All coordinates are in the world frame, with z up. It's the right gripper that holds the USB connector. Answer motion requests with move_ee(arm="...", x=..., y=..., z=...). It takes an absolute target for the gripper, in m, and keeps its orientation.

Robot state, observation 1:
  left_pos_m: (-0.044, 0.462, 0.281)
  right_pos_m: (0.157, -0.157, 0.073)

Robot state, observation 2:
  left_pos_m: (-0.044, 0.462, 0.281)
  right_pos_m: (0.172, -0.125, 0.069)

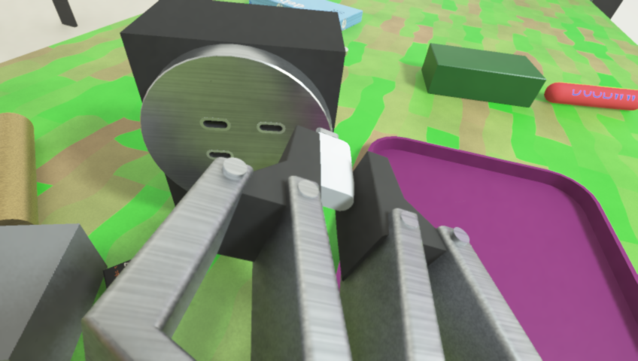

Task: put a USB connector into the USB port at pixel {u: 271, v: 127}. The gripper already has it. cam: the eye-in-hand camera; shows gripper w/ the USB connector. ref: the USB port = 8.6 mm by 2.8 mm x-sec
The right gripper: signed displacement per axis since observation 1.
(0.015, 0.032, -0.004)
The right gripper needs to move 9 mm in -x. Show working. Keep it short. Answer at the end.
Now at (0.172, -0.125, 0.069)
Move by (-0.009, 0.000, 0.000)
x: 0.172 - 0.009 = 0.163
y: -0.125 + 0.000 = -0.125
z: 0.069 + 0.000 = 0.069
=> move_ee(arm="right", x=0.163, y=-0.125, z=0.069)
